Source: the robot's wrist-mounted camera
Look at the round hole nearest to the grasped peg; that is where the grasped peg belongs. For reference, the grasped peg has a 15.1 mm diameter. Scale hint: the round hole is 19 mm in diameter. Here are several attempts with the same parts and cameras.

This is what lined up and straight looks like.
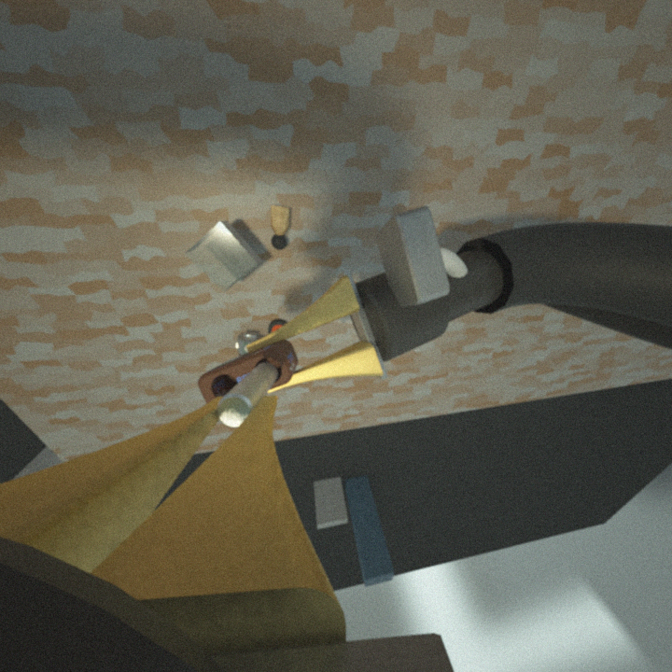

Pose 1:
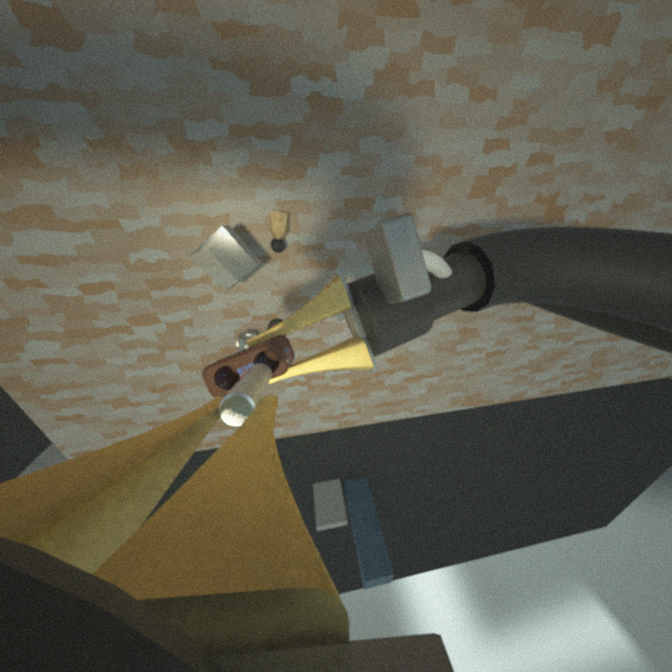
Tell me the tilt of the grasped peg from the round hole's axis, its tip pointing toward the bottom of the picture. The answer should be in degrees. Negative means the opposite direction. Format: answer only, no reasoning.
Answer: 0
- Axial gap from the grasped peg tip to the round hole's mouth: 20 mm
